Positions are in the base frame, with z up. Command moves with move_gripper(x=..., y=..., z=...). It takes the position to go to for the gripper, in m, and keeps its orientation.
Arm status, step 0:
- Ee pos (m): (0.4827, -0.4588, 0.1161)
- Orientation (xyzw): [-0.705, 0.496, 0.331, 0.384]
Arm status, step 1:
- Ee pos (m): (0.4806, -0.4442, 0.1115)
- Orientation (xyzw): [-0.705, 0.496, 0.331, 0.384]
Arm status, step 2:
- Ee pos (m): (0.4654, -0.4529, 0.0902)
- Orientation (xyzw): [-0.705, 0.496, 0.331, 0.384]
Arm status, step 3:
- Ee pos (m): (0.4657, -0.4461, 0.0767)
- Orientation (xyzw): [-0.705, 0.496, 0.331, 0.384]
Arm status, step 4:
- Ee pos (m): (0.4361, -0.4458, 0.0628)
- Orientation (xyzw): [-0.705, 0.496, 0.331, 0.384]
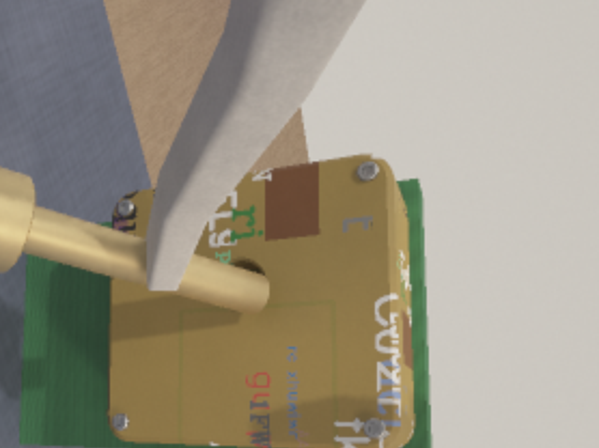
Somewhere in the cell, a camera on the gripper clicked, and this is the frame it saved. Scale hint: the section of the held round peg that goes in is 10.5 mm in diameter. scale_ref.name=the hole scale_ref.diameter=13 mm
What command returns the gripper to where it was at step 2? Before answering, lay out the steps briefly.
Now at (0.4361, -0.4458, 0.0628)
Move by (0.0293, -0.0071, 0.0274)
x: 0.4361 + 0.0293 = 0.4654
y: -0.4458 - 0.0071 = -0.4529
z: 0.0628 + 0.0274 = 0.0902
Answer: move_gripper(x=0.4654, y=-0.4529, z=0.0902)
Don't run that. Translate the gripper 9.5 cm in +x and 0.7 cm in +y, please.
move_gripper(x=0.5311, y=-0.4388, z=0.0628)
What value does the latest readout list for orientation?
[-0.705, 0.496, 0.331, 0.384]
